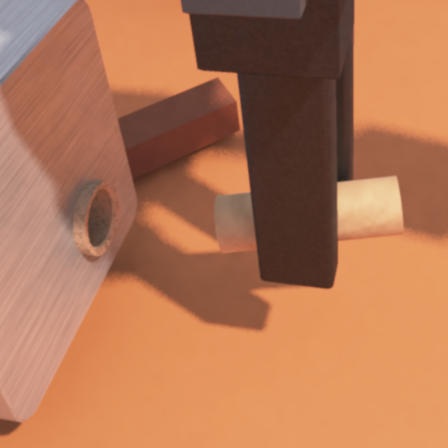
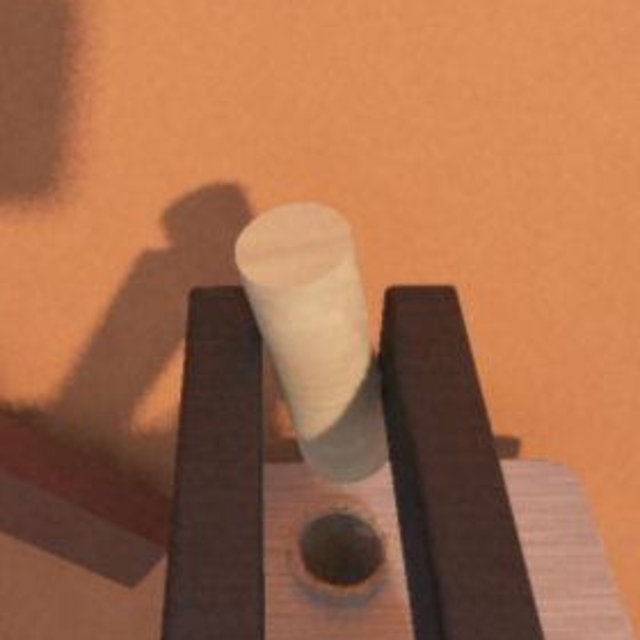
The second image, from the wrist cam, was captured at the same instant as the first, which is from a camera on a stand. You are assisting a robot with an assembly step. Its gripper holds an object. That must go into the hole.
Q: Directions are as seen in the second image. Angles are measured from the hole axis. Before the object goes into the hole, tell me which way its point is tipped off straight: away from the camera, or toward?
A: Away
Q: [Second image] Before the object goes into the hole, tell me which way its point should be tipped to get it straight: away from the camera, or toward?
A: Toward
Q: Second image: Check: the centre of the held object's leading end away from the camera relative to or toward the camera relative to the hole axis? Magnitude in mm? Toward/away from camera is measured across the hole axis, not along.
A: Toward, 2.3 mm
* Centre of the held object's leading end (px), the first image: [220, 224]
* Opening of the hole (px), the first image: [102, 218]
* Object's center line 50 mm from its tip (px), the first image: [388, 206]
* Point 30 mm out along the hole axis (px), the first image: [194, 228]
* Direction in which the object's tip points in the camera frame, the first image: [-0.99, 0.11, 0.10]
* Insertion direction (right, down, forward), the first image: [-0.98, -0.08, 0.20]
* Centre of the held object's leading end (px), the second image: [346, 443]
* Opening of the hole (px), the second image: [340, 546]
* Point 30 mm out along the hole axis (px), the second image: [348, 460]
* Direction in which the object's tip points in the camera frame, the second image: [0.21, 0.68, 0.71]
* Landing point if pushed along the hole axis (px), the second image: [337, 555]
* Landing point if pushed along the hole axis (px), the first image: [102, 211]
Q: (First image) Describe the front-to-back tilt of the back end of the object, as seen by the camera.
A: Leaning away from the camera
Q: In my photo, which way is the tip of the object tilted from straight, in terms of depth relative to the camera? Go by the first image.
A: Toward the camera
